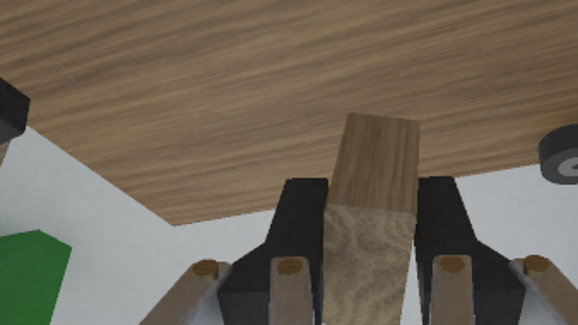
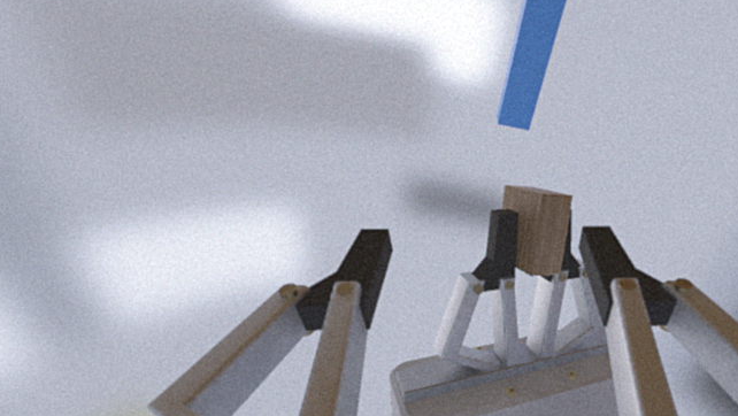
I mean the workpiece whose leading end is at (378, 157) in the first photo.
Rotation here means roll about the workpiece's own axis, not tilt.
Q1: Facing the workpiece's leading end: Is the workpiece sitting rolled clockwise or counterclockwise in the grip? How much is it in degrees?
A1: Clockwise, 5.3 degrees

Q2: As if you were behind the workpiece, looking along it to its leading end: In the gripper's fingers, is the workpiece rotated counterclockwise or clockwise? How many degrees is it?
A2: Counterclockwise, 5.3 degrees
